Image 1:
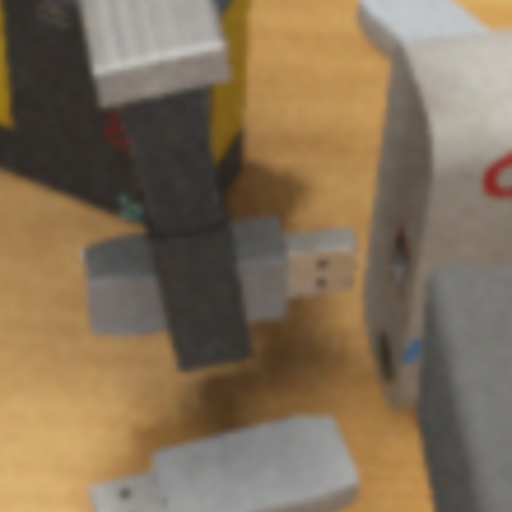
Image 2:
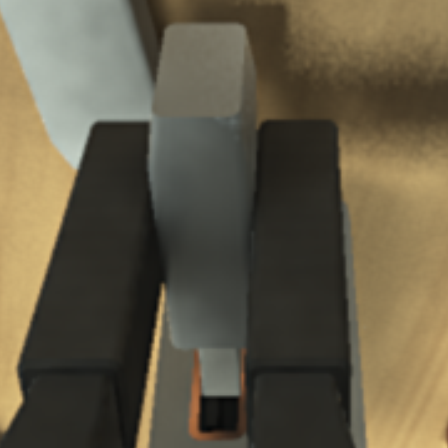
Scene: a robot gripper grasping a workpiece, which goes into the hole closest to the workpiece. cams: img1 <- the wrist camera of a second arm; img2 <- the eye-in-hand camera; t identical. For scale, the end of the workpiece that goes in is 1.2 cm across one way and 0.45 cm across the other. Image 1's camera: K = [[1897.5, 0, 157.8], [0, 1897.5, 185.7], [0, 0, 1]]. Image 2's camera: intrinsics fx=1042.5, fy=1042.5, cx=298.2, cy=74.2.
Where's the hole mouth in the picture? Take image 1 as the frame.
[400, 260]

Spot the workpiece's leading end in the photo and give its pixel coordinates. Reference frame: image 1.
[352, 258]

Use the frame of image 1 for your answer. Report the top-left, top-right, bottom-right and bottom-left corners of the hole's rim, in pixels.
[400, 224], [408, 247], [400, 294], [393, 271]

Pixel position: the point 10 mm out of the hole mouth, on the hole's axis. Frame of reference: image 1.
[342, 267]

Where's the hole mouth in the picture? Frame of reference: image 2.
[219, 388]

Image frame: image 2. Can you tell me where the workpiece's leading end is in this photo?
[224, 354]

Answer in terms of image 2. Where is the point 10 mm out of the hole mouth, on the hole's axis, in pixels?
[215, 340]

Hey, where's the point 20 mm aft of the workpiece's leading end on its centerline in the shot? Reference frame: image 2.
[215, 243]

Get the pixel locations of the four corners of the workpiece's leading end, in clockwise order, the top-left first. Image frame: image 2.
[209, 315], [245, 314], [241, 396], [202, 397]

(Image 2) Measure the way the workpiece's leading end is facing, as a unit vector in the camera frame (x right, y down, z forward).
[0.01, 0.78, 0.63]

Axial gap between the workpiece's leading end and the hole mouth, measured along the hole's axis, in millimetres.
8.1 mm

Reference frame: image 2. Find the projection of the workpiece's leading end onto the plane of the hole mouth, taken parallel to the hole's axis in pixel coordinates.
[228, 393]

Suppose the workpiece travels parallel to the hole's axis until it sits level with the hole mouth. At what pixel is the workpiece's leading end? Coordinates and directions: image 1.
[399, 252]

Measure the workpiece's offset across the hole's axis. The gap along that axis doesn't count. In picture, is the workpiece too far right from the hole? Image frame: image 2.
Yes

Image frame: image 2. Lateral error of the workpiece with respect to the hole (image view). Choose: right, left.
Right

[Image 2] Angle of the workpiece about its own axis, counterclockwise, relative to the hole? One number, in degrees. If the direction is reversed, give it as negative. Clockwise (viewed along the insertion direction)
-0.9

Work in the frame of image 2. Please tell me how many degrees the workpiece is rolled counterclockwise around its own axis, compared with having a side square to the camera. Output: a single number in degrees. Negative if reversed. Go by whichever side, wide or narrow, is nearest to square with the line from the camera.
-7.1

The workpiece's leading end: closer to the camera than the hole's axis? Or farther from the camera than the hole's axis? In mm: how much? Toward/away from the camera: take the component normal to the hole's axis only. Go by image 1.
0.1 mm farther

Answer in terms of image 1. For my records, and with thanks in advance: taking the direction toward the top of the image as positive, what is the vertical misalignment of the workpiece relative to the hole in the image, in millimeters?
+1.3 mm
